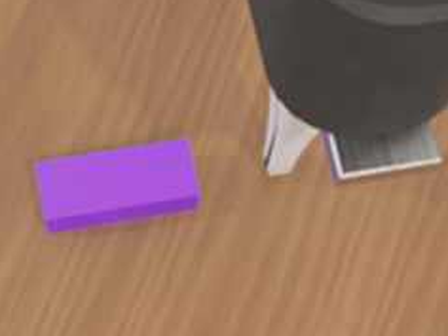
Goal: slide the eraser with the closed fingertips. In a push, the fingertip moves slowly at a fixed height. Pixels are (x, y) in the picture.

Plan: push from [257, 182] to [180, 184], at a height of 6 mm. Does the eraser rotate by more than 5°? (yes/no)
no
